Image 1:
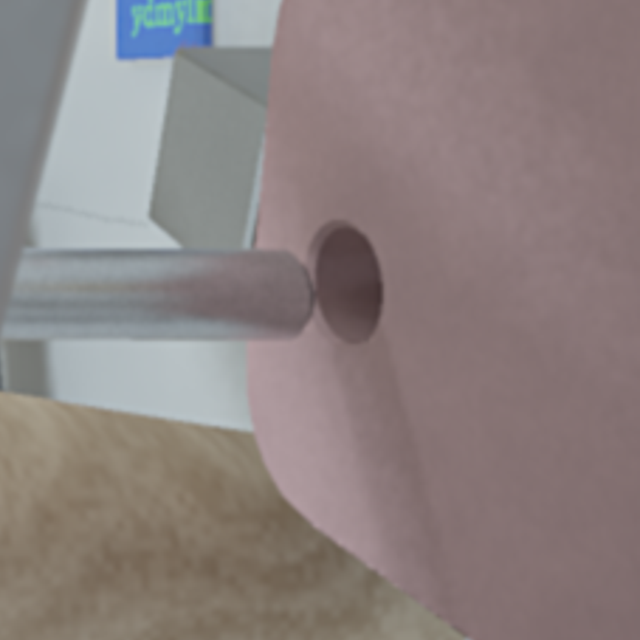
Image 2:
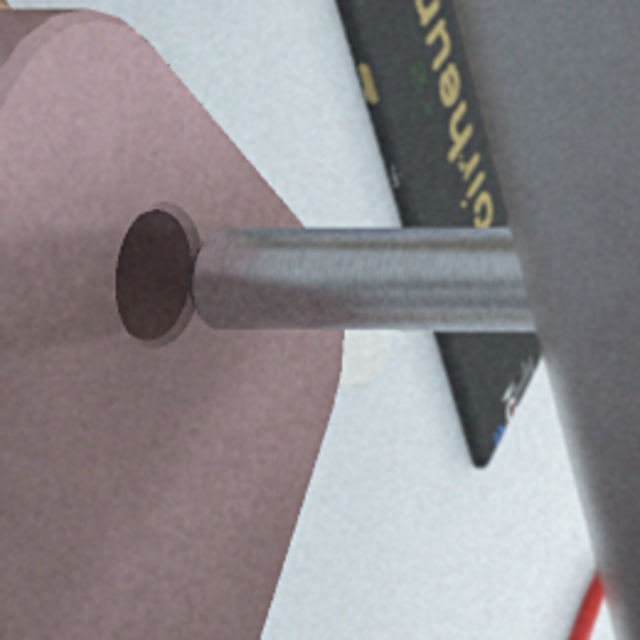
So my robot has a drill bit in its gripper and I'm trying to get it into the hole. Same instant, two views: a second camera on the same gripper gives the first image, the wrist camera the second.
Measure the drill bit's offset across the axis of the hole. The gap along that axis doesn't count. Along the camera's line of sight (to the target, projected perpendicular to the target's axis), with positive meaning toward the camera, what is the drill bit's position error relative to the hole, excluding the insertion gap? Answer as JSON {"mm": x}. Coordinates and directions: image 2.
{"mm": 1}
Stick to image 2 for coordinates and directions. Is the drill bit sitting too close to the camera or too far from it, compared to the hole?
Too close
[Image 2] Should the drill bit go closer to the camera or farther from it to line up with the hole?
Farther
